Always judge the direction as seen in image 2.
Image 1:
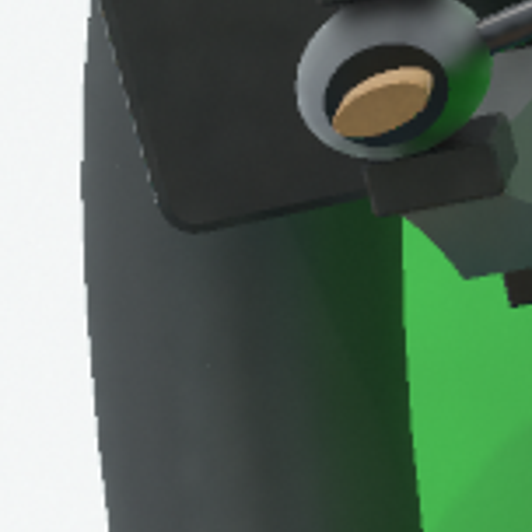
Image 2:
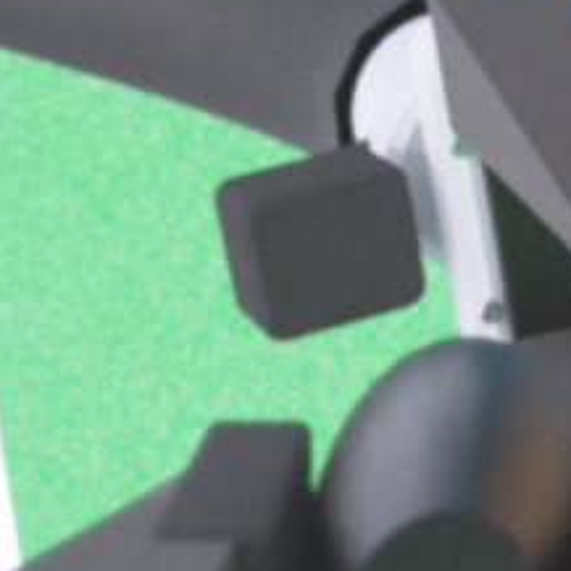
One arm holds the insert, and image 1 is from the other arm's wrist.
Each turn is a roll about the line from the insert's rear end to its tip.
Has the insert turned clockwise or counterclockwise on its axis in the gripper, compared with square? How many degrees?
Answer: 11 degrees clockwise
